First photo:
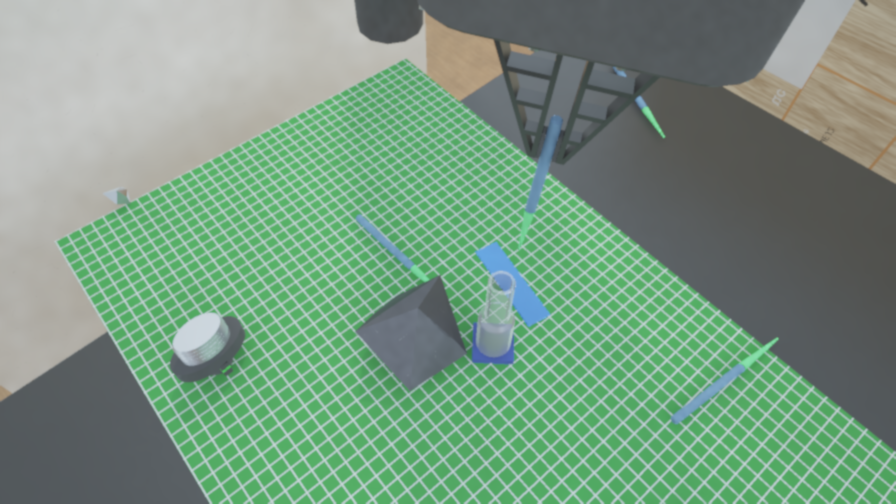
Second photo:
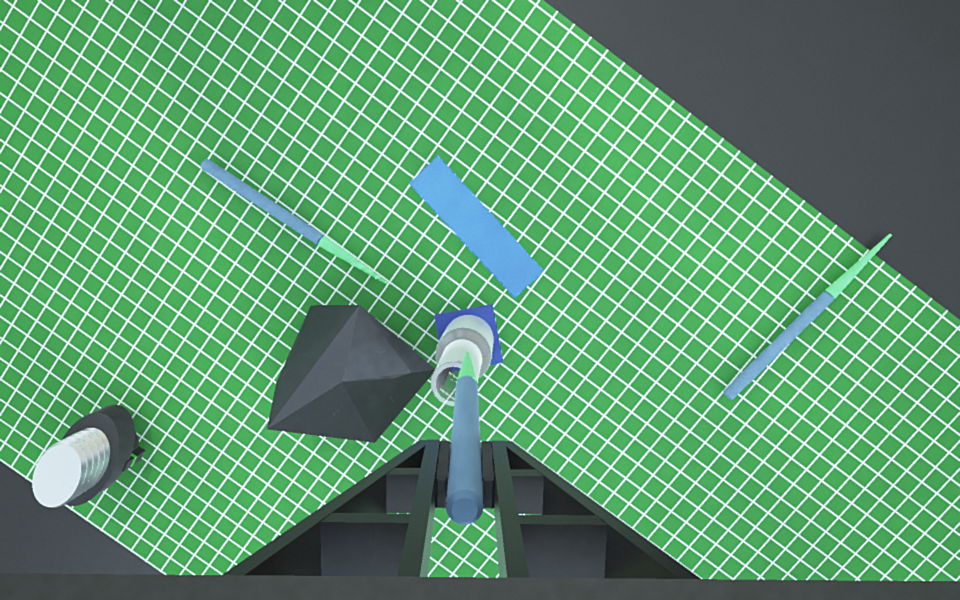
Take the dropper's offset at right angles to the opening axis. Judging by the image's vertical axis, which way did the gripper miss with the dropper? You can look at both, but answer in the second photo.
Up
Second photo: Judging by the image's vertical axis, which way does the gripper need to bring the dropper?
Down
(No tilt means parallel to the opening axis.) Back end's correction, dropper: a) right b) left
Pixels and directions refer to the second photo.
b
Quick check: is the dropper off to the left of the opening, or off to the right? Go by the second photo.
It's off to the right.
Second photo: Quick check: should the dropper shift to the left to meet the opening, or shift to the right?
It should shift to the left.
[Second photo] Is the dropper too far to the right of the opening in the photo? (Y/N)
Y
